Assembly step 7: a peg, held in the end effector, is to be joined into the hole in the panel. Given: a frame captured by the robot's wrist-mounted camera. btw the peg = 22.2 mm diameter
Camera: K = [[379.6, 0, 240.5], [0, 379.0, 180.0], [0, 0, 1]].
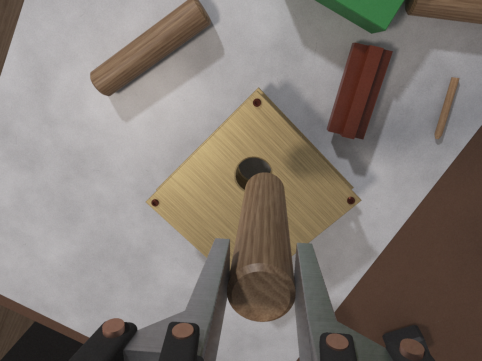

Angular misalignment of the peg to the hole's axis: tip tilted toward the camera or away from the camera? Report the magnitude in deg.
0°

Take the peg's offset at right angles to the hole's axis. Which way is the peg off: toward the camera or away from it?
Toward the camera, 9.6 mm.

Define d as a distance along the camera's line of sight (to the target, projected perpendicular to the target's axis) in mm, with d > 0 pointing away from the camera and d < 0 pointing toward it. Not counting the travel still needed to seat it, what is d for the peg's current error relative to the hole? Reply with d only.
-9.6
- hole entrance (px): (253, 175)
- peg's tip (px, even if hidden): (264, 190)
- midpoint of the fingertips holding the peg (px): (262, 265)
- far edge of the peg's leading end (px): (263, 205)
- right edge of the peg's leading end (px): (281, 191)
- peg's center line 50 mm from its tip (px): (263, 228)
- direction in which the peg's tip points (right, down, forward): [0.07, -0.32, 0.95]
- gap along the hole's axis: 54.4 mm
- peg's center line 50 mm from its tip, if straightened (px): (262, 228)
